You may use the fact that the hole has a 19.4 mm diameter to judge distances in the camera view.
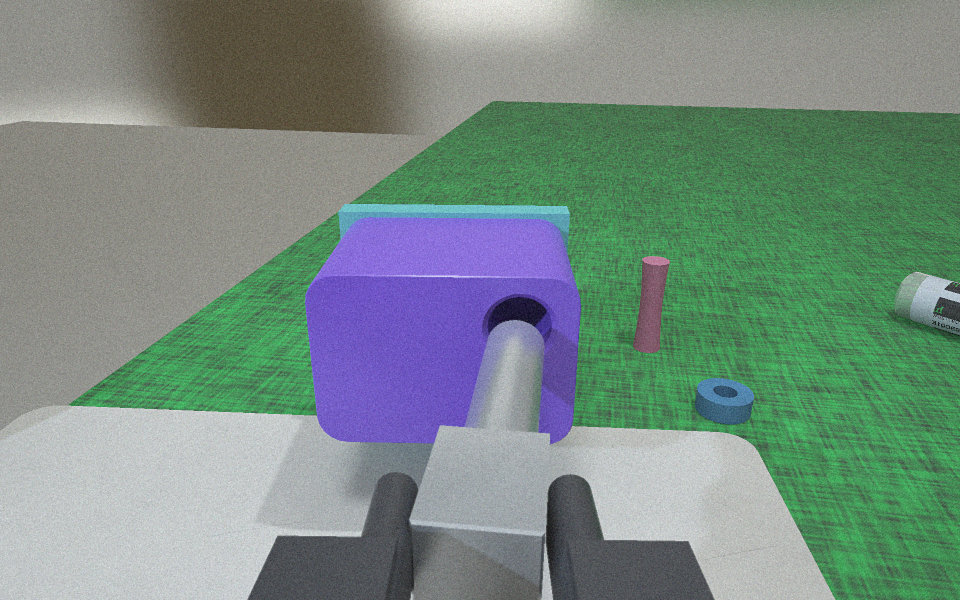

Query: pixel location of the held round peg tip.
[515, 346]

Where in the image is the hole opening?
[519, 328]

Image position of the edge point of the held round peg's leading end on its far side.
[517, 372]

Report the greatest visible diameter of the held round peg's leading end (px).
58

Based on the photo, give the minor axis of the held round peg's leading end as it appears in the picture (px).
52

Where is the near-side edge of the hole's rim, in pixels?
[518, 299]

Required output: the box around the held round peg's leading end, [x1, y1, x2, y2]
[486, 320, 544, 372]

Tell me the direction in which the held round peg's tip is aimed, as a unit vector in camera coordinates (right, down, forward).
[0.12, -0.37, 0.92]

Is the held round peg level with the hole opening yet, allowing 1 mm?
No

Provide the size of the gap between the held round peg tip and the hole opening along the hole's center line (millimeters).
9

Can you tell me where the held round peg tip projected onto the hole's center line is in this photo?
[520, 342]

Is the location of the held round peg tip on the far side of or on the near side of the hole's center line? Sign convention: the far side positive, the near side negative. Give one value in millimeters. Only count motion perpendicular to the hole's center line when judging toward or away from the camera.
1

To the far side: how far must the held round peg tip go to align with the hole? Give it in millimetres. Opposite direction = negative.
-1

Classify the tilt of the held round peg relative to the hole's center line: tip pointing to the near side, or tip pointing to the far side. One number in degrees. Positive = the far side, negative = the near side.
1

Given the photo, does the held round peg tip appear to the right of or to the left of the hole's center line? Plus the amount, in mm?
2 mm left

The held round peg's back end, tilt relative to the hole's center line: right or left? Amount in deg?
6 degrees left

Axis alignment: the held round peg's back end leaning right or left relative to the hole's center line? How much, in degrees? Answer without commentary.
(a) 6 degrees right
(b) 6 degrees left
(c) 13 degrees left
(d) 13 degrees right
b

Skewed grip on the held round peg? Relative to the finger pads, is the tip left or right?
Right

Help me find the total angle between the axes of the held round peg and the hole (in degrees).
6
